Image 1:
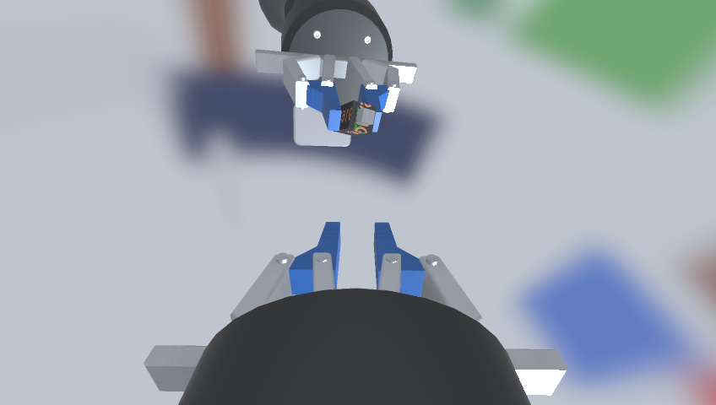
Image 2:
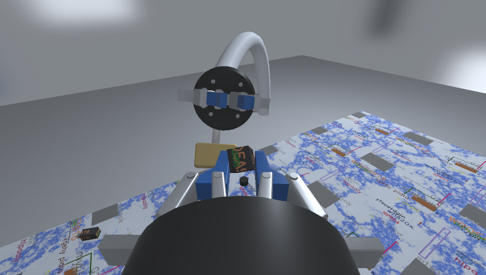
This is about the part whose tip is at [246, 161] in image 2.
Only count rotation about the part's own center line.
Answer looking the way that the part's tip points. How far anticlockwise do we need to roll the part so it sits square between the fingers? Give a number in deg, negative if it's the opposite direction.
-10.1
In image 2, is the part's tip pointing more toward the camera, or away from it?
Away
